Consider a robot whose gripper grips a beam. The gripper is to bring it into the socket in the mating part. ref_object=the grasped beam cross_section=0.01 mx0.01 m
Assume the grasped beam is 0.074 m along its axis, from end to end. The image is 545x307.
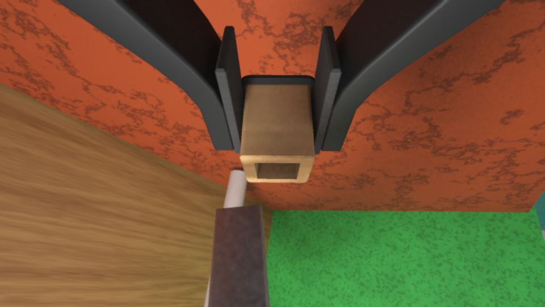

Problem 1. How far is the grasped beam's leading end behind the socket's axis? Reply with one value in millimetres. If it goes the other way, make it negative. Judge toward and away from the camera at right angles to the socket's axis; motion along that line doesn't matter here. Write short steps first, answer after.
Tip at (240, 218), socket at (277, 171)
Gap along the axis ≈ 12.5 mm
Pushed straight in, it lands at (244, 168)
Its miss has a component of 2.4 px toward the viewer
Scale that way ≈ 1.5 px/mm
Offset = 2.4 / 1.5 = 1.6 mm
Answer: -1.6

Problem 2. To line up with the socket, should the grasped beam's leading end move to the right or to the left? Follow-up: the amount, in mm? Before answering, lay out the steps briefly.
Tip at (240, 218), socket at (277, 171)
Gap along the axis ≈ 12.5 mm
Pushed straight in, it lands at (244, 168)
Its miss has a component of 32.7 px to the left
Scale that way ≈ 3.95 px/mm
Offset = 32.7 / 3.95 = 8.3 mm
Answer: right, 8.3 mm

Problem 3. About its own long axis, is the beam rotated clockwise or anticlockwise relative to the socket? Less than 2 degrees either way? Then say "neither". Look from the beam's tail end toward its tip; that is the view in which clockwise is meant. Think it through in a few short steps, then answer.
Across its tip, its midline runs from (218, 221) to (262, 216)
Matched to the socket, that would run from (218, 221) to (262, 216)
So it's rolled about 0°
Answer: neither

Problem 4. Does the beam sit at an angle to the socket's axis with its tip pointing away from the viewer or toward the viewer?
away

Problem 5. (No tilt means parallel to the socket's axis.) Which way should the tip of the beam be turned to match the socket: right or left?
Right

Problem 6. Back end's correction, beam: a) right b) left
b

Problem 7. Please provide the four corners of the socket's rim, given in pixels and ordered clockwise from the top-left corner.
(254, 162), (300, 163), (296, 179), (257, 178)

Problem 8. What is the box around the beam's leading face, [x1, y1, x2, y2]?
[214, 204, 263, 231]

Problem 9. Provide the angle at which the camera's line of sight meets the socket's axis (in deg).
68 degrees

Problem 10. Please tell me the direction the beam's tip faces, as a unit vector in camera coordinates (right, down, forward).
[-0.10, -0.70, 0.70]

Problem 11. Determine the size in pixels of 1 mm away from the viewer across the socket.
1.5

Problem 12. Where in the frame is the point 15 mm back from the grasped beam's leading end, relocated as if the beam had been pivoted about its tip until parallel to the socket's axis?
(235, 294)
